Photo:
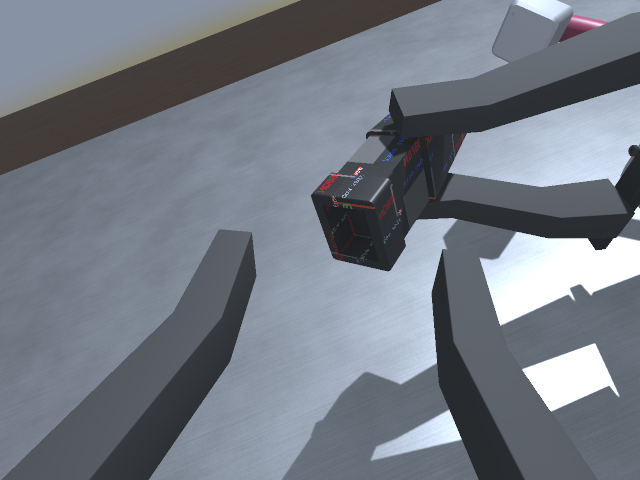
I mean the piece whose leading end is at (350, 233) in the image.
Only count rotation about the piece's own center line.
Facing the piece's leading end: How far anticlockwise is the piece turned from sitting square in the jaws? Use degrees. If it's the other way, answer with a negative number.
20
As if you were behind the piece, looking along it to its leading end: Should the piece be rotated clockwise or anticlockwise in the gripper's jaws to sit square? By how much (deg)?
20 degrees anticlockwise
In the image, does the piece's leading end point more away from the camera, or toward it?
Toward
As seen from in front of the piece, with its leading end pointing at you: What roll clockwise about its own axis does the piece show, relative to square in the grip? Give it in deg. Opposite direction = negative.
-20
